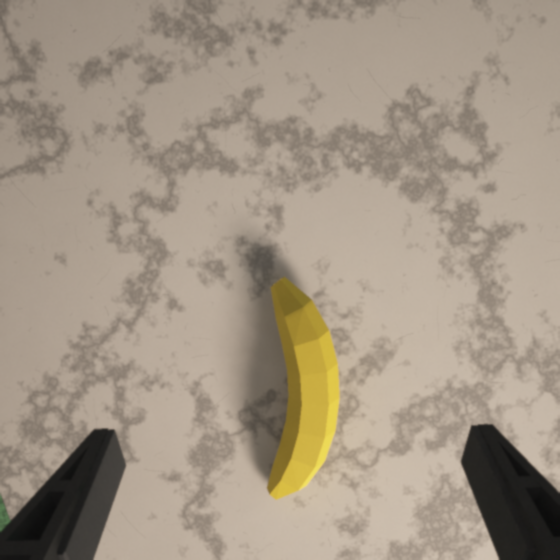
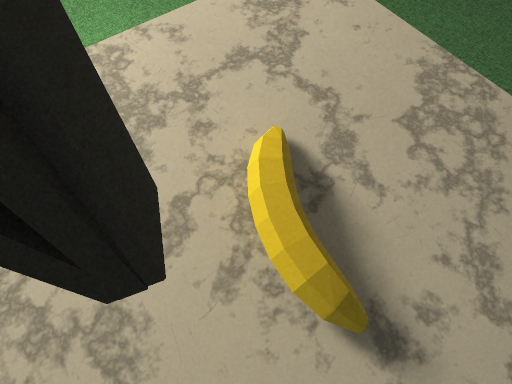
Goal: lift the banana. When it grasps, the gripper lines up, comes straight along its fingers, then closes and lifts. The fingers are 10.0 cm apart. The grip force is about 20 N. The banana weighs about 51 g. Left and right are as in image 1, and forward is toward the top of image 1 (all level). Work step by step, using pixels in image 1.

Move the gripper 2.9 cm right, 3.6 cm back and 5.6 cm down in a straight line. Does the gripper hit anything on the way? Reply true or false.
Path of the gripper's tip: (291, 445) to (358, 463)
Height above the table: 13.0 cm to 7.4 cm
Nothing is in the way.
Answer: false
